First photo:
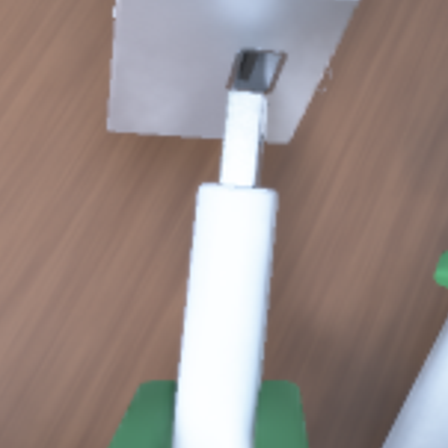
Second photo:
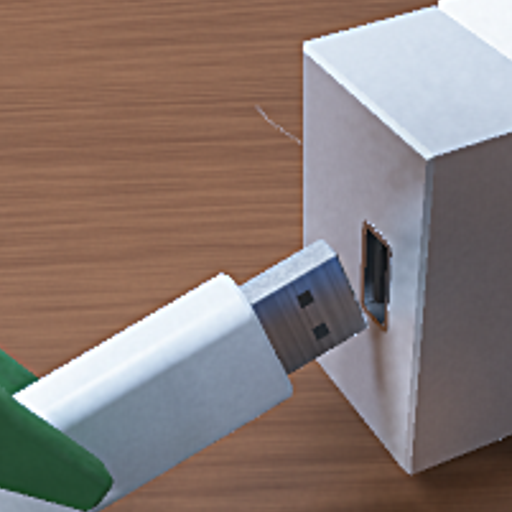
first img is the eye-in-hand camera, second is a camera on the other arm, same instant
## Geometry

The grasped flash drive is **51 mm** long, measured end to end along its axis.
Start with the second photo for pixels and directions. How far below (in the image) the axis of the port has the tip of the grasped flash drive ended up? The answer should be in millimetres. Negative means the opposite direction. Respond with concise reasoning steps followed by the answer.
Leading end at (346, 282), port at (375, 277)
Gap along the axis ≈ 3.6 mm
Pushed straight in, it lands at (372, 273)
Its miss has a component of 4.6 px up in the image
Scale that way ≈ 8.29 px/mm
Offset = 4.6 / 8.29 = 0.6 mm
Answer: -0.6
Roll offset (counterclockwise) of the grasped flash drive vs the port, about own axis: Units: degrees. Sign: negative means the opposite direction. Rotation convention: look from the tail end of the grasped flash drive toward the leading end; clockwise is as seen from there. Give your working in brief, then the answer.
Across its leading end, its midline runs from (329, 244) to (362, 318)
Matched to the port, that would run from (333, 249) to (358, 313)
So it's rolled about 11° counterclockwise
Answer: 11
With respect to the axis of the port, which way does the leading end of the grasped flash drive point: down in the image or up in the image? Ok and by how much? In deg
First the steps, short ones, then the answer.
Leading end at (346, 282)
30 mm back along its center line: (130, 410)
If it were straight, that would be at (115, 362)
The difference has a component of 51.6 px down in the image
At about 8.66 px/mm, that's 51.6 / 8.66 = 6.0 mm
Its tail end leans asin(6.0 / 30) = 12° that way, so its leading end points up in the image
Answer: Up, 12 deg
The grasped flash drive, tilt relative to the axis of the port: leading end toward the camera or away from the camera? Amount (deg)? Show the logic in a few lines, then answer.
If it were straight, the grasped flash drive would be seen about 67° from end-on
It's seen about 81° from end-on
Its tail end leans 81 - 67 = 14° away from the camera, so its leading end points toward the camera
Answer: Toward, 14 deg
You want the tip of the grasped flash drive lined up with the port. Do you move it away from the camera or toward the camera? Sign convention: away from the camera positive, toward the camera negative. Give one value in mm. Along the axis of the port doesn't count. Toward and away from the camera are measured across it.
-0.6
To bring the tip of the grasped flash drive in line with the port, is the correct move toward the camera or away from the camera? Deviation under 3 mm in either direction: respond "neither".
neither
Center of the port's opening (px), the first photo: (255, 72)
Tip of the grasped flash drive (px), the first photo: (249, 96)
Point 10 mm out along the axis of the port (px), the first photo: (254, 142)
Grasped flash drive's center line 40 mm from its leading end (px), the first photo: (218, 413)
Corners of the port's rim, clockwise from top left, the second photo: (366, 226), (388, 248), (384, 327), (363, 304)
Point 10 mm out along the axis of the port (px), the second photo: (302, 302)
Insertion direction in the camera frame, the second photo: [0.91, -0.29, 0.29]
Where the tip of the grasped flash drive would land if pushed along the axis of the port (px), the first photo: (249, 71)
